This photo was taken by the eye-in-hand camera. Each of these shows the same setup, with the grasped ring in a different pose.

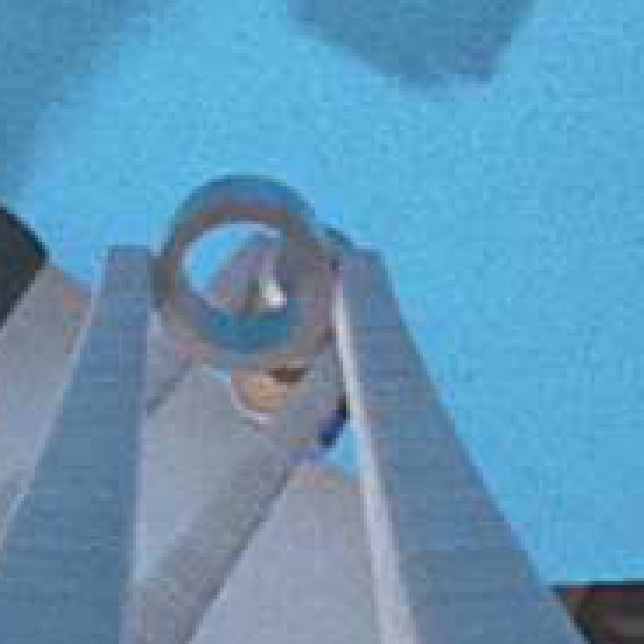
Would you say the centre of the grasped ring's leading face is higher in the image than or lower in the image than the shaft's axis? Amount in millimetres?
0 mm
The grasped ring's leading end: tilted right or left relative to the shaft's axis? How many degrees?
2 degrees right
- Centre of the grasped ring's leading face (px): (244, 255)
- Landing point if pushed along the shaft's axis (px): (243, 273)
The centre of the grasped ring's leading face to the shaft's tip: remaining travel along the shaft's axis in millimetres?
Hard to tell from nearly end-on: probably 0 to 16 mm. A look from the side would settle it.

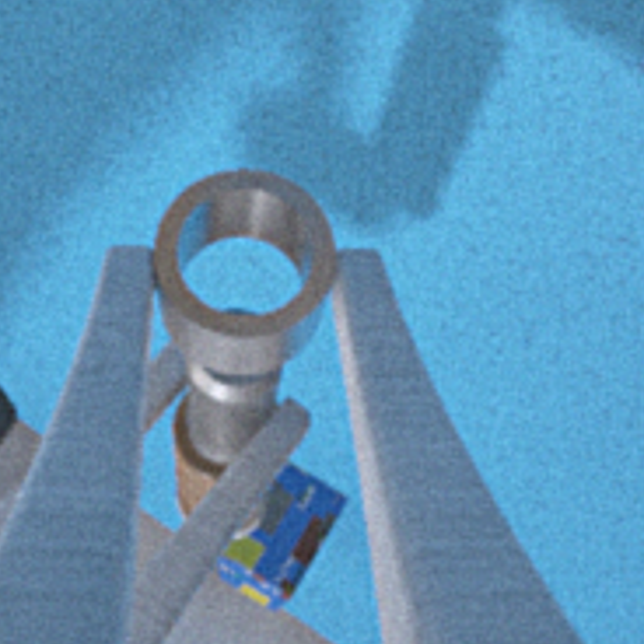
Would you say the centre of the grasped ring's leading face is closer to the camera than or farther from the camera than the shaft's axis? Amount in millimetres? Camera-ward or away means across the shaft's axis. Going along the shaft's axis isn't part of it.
0 mm
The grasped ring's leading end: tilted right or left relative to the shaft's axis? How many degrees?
0 degrees
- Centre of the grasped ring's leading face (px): (241, 295)
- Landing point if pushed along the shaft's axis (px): (235, 351)
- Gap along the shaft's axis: 26 mm

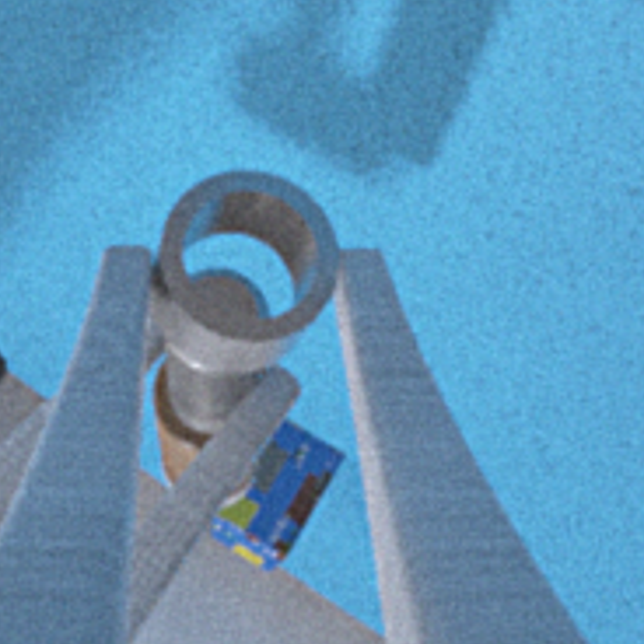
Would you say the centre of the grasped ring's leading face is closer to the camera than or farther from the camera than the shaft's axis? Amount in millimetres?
1 mm farther
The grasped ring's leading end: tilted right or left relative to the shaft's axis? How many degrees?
7 degrees left
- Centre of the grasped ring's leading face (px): (231, 292)
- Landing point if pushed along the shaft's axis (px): (230, 307)
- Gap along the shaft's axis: 7 mm

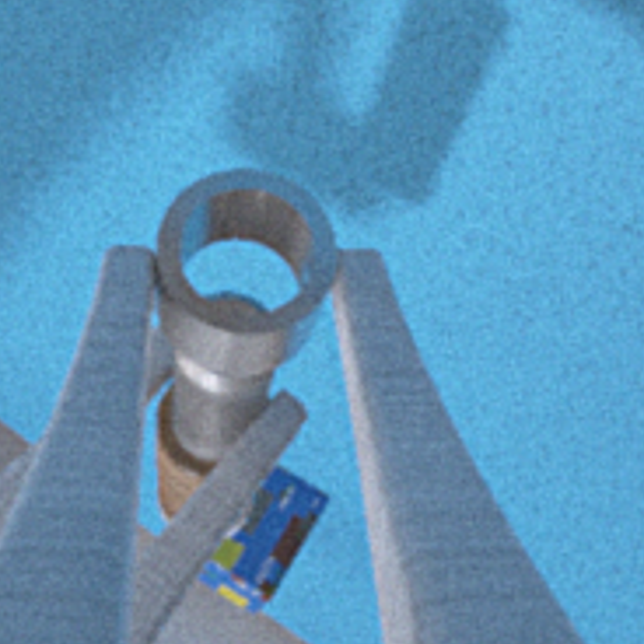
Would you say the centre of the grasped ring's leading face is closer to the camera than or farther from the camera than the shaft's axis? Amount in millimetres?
3 mm farther
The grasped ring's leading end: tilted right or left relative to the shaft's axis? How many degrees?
1 degree left
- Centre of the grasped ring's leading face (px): (237, 297)
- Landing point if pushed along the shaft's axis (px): (234, 318)
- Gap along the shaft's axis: 9 mm

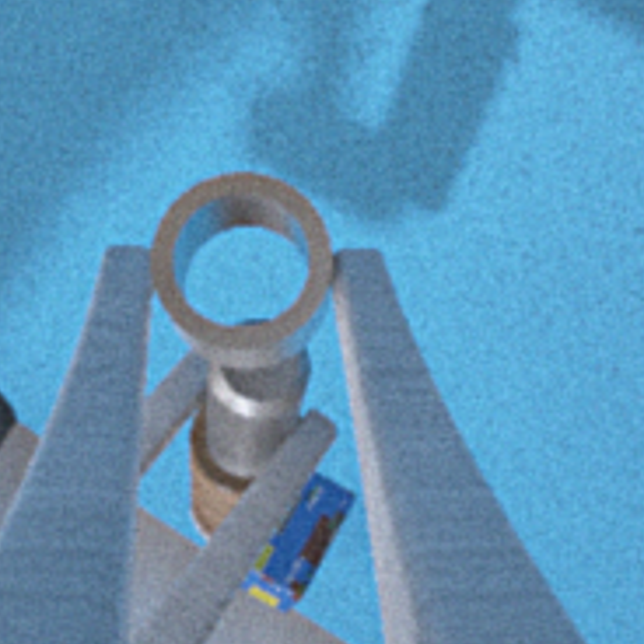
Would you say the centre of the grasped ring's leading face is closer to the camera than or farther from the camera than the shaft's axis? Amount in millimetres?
6 mm farther
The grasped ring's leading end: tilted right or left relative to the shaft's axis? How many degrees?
4 degrees right
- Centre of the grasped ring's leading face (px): (247, 286)
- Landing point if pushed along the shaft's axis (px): (243, 325)
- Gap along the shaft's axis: 18 mm

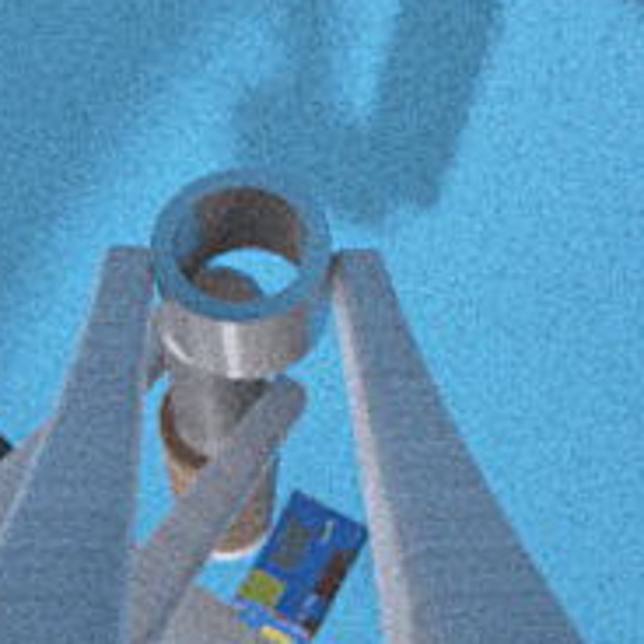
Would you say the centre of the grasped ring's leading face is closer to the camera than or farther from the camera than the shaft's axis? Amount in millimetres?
0 mm
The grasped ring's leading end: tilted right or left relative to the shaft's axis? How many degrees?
3 degrees right
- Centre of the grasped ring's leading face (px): (247, 303)
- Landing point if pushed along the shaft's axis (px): (247, 307)
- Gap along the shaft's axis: 1 mm

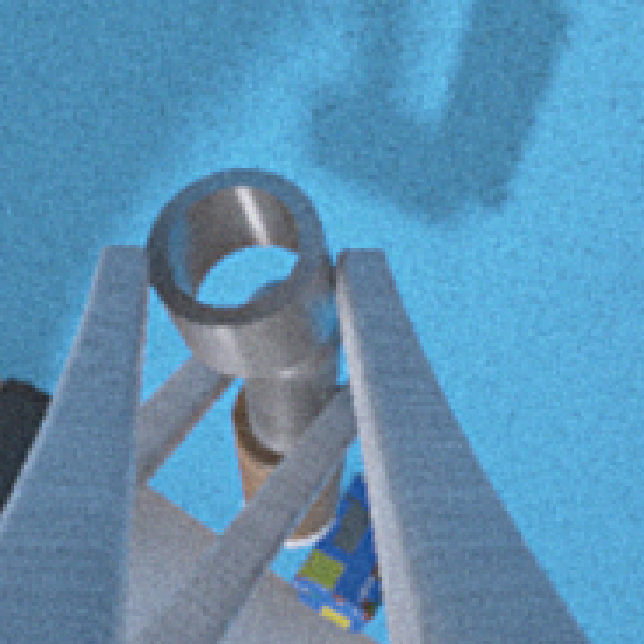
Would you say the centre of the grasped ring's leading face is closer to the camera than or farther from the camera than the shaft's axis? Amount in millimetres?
1 mm closer
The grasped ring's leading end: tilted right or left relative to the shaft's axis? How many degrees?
10 degrees right
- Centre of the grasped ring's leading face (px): (257, 301)
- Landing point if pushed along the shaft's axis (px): (259, 331)
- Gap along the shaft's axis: 12 mm

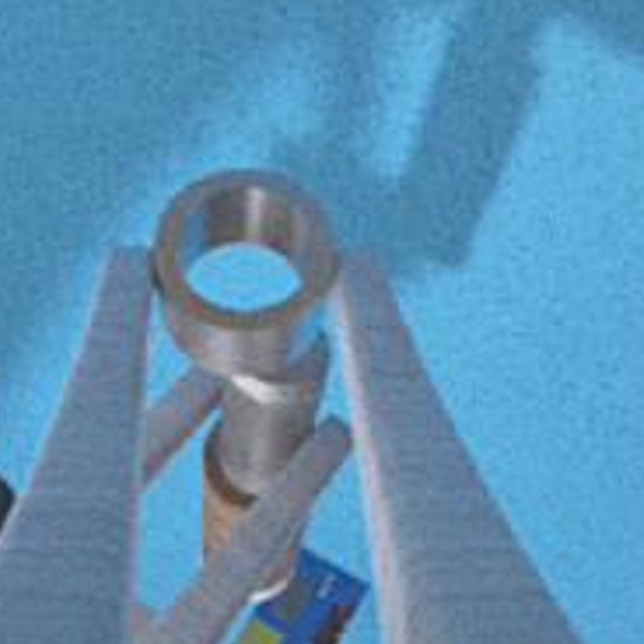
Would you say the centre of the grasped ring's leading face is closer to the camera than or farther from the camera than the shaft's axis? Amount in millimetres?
3 mm farther
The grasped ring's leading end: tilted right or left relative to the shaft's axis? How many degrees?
1 degree right
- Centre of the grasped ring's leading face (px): (242, 299)
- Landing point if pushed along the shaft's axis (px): (240, 326)
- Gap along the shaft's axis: 9 mm
